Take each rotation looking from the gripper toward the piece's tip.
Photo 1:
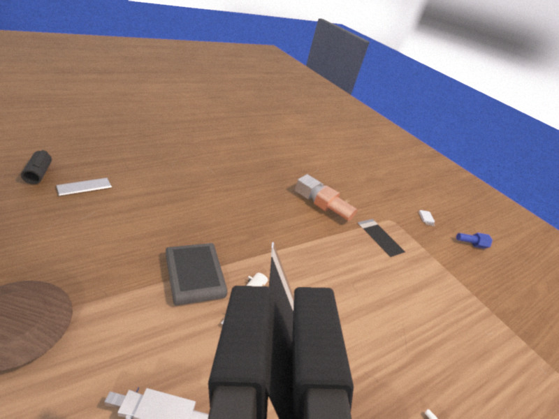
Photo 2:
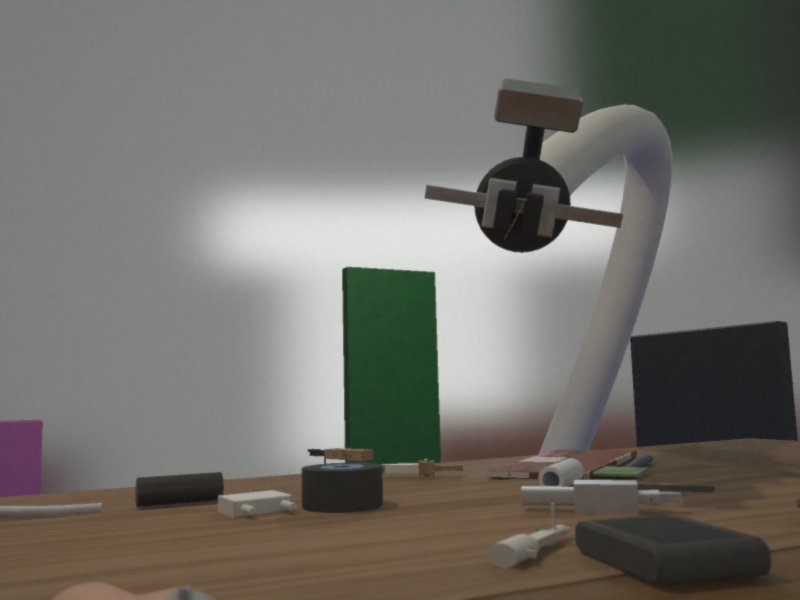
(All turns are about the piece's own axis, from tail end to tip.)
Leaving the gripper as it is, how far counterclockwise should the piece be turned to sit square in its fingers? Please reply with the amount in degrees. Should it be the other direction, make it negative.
-19
